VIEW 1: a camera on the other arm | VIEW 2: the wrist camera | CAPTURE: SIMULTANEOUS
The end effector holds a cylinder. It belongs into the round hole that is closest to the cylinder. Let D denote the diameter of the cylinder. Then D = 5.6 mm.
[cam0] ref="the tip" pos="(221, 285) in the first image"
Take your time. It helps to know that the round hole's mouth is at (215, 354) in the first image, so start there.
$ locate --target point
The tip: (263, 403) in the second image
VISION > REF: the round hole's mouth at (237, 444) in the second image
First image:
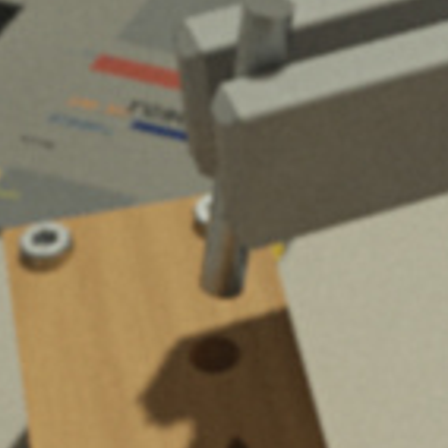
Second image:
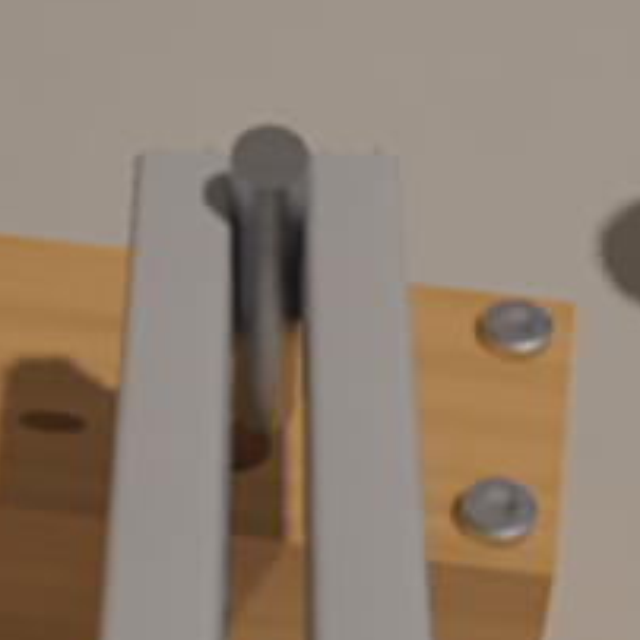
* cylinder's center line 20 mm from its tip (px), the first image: (245, 143)
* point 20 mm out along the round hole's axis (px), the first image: (198, 229)
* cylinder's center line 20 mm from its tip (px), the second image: (266, 284)
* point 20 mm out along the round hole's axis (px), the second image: (235, 289)
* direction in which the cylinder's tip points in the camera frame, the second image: [-0.07, 0.51, 0.86]
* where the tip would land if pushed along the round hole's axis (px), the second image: (263, 465)
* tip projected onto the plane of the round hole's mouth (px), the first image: (227, 336)

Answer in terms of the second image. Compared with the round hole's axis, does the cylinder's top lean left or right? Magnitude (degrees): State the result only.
0°

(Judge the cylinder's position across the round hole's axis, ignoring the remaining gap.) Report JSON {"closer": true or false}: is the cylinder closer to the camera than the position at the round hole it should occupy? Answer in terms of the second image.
{"closer": true}

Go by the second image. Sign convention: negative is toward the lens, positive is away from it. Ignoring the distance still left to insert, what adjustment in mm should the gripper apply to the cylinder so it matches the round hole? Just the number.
2.5

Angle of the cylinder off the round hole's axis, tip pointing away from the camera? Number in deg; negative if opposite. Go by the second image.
14

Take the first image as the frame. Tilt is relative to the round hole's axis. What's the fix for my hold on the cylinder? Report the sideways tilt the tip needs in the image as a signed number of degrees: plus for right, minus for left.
13°

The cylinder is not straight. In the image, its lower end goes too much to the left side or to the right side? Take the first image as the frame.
left
